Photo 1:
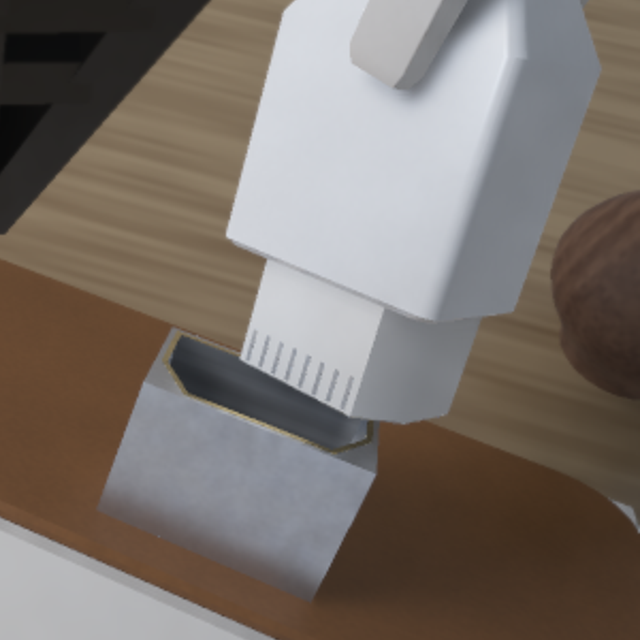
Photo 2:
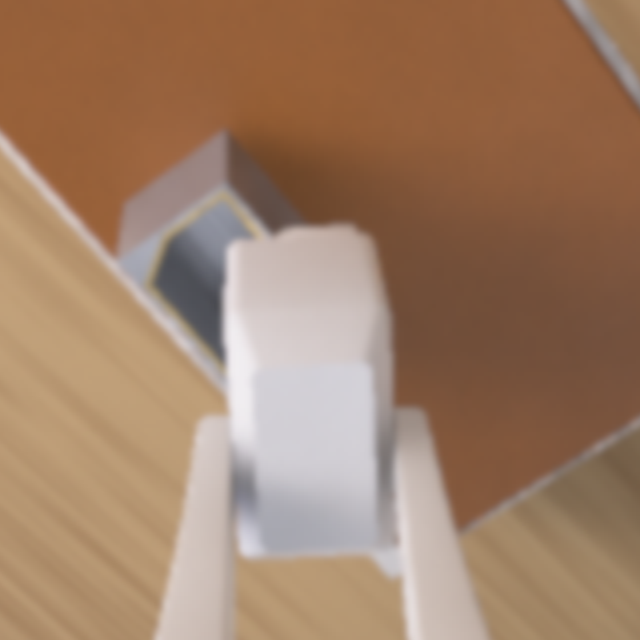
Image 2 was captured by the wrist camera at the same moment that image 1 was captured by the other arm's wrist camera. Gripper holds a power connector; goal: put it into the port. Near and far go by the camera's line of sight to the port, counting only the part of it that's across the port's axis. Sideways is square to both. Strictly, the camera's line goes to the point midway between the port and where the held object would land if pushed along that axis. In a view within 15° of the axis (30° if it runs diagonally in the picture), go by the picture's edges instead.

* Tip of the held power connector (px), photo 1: (328, 382)
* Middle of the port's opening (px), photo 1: (266, 394)
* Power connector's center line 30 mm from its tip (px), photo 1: (415, 98)
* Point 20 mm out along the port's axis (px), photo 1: (342, 219)
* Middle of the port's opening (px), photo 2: (235, 298)
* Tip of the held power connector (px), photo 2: (302, 315)
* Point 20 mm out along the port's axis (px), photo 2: (234, 384)
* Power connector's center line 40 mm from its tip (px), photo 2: (314, 452)
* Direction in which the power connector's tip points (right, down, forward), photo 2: [-0.01, -0.38, 0.92]
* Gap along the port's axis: 1.6 mm
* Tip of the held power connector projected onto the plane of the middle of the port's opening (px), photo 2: (301, 308)
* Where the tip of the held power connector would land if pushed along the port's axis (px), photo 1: (322, 394)
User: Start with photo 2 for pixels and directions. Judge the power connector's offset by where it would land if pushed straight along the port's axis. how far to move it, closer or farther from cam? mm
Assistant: closer, 1.5 mm
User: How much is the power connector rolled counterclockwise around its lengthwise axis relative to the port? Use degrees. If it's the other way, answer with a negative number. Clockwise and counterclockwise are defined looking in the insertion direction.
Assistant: -35
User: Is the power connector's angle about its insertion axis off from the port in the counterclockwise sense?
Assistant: No.
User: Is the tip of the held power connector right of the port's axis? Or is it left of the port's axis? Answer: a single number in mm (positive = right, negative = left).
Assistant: +7.4
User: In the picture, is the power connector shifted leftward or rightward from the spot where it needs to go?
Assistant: It's shifted rightward.
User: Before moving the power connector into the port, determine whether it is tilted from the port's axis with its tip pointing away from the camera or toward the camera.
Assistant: Away
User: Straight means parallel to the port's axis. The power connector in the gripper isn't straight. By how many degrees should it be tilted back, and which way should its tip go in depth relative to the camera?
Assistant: 8°, tip toward the camera
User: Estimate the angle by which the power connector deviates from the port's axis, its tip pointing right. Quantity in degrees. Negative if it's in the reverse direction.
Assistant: 0
